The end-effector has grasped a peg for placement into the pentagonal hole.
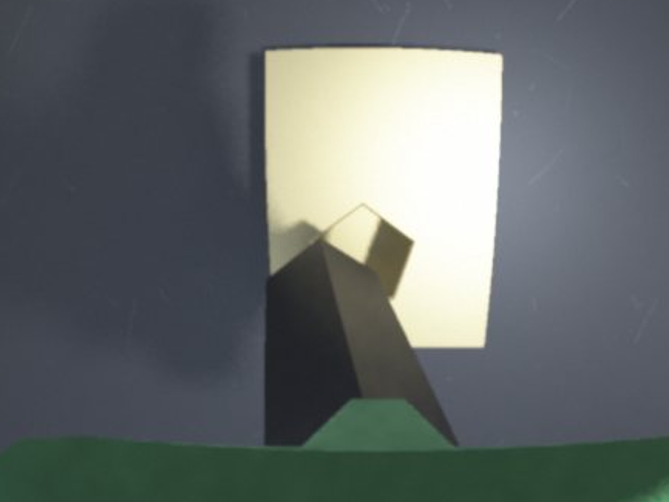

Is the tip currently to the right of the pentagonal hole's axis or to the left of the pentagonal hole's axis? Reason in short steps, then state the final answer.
Tip at [322, 291], pentagonal hole at [362, 257]
Gap along the axis ≈ 24.0 mm
Pushed straight in, it lands at [327, 272]
Its miss has a component of 32.8 px to the left
Scale that way ≈ 2.55 px/mm
Offset = 32.8 / 2.55 = 12.9 mm
Answer: left

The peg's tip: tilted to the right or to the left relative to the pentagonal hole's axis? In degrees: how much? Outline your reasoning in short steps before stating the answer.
Tip at [322, 291]
50 mm back along its center line: [339, 370]
If it were straight, that would be at [306, 352]
The difference has a component of 35.3 px to the right
At about 3.84 px/mm, that's 35.3 / 3.84 = 9.2 mm
Its rear end leans asin(9.2 / 50) = 11° that way, so its tip points to the left
Answer: left, 11°

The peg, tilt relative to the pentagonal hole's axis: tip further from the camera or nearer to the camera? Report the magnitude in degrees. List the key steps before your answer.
Tip at [322, 291]
50 mm back along its center line: [339, 370]
If it were straight, that would be at [306, 352]
The difference has a component of 14.1 px further from the camera
At about 3.43 px/mm, that's 14.1 / 3.43 = 4.1 mm
Its rear end leans asin(4.1 / 50) = 5° that way, so its tip points nearer to the camera
Answer: nearer, 5°

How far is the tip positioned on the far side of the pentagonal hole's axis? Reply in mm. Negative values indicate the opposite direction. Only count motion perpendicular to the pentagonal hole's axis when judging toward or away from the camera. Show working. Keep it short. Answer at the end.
Tip at [322, 291], pentagonal hole at [362, 257]
Gap along the axis ≈ 24.0 mm
Pushed straight in, it lands at [327, 272]
Its miss has a component of 20.1 px further from the camera
Scale that way ≈ 2.45 px/mm
Offset = 20.1 / 2.45 = 8.2 mm
Answer: 8.2

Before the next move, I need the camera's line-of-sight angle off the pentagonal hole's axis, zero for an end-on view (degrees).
14°

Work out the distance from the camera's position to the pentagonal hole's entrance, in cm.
19.7 cm

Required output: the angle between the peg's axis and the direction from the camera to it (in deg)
25°
